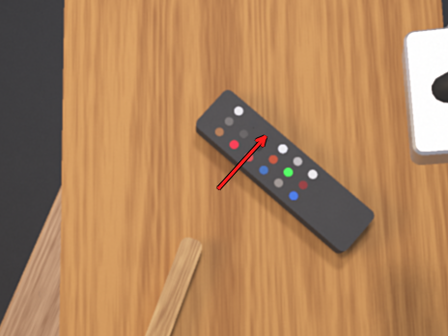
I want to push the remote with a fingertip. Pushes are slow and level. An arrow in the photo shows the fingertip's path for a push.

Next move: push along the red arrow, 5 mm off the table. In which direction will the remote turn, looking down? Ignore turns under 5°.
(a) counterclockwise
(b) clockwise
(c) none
b
